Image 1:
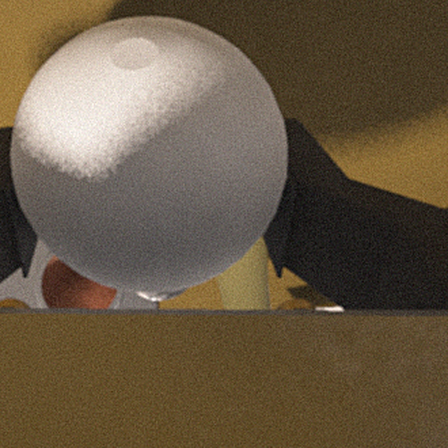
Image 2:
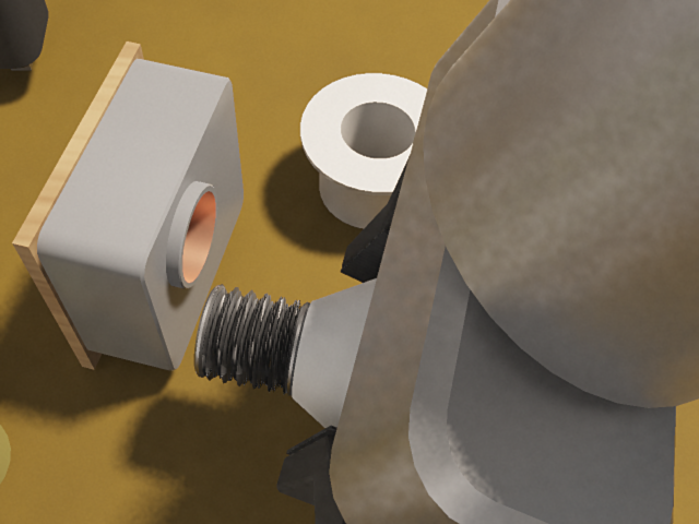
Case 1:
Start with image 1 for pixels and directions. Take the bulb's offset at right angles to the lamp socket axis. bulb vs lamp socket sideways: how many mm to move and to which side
26 mm, left
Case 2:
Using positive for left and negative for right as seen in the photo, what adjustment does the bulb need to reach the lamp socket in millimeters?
+26 mm
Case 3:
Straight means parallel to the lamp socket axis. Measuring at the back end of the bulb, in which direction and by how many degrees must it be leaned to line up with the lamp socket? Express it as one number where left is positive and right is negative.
-2.7°
